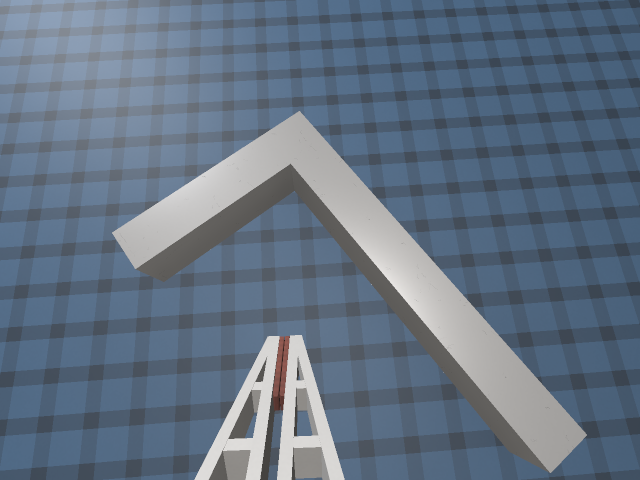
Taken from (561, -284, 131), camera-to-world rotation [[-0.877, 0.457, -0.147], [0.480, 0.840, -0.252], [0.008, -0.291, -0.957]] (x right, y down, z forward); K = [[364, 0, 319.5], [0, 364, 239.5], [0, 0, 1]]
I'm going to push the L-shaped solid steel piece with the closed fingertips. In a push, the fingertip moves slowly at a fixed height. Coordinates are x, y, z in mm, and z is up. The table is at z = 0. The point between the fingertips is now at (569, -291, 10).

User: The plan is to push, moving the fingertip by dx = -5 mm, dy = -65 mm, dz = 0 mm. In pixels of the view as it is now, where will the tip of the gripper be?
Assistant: (215, 174)

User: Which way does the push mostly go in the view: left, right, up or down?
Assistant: up

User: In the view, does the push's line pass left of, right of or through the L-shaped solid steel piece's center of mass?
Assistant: Left of it

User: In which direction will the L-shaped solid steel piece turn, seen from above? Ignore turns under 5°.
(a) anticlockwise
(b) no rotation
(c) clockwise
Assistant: c
